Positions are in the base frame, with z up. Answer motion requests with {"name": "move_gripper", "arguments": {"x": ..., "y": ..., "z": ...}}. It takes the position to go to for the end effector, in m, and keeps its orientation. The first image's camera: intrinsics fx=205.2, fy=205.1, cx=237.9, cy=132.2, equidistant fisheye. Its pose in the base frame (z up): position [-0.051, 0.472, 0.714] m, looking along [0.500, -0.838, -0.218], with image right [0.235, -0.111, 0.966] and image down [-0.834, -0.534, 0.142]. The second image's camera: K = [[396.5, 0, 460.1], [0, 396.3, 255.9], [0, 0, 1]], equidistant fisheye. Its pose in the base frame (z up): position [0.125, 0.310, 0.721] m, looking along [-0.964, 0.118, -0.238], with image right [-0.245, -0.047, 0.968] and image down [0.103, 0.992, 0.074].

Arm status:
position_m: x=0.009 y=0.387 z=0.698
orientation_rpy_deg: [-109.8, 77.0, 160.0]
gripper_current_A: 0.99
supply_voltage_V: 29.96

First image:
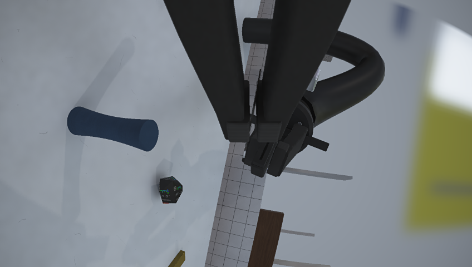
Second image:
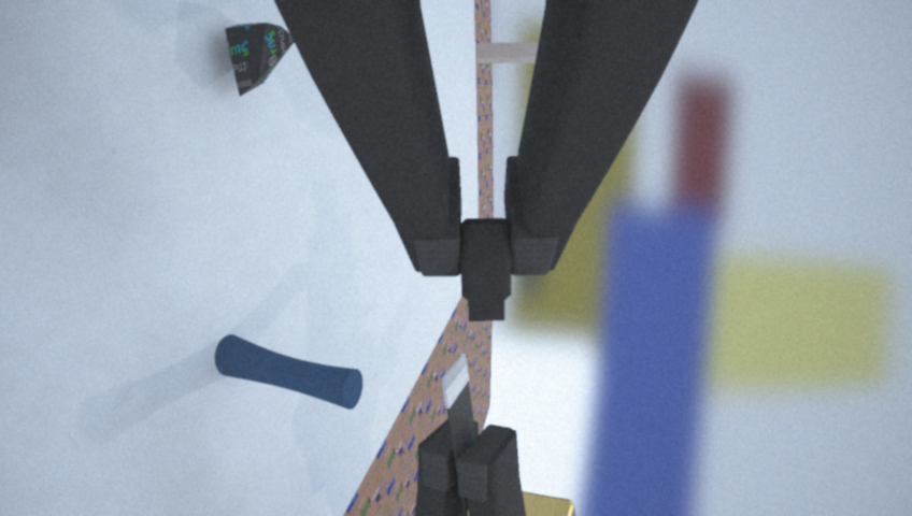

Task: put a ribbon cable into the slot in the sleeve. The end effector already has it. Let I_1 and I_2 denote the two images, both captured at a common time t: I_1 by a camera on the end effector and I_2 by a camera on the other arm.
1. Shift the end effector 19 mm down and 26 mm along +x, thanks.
{"name": "move_gripper", "arguments": {"x": 0.035, "y": 0.387, "z": 0.679}}
